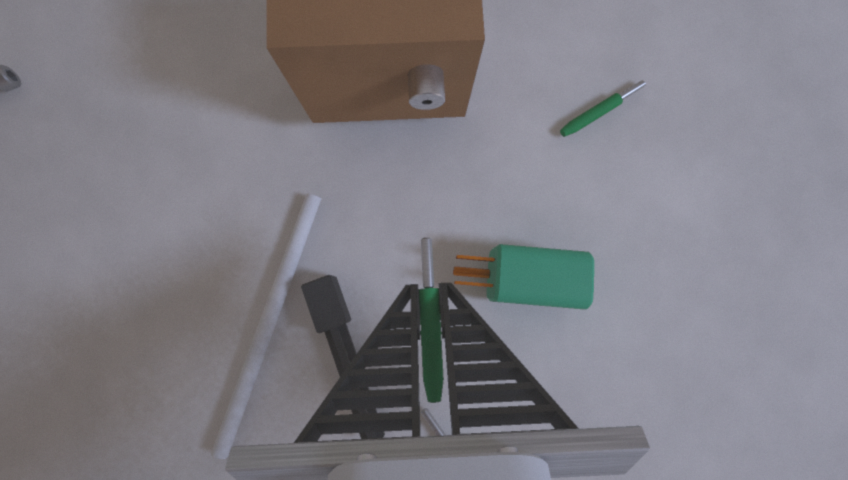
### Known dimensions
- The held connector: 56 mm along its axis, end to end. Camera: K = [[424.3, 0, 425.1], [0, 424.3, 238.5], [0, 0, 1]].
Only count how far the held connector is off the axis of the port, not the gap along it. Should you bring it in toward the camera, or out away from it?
Out away from it

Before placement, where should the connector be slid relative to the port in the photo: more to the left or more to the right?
It should be slid more to the right.

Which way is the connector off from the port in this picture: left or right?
left

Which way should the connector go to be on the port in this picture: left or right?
right
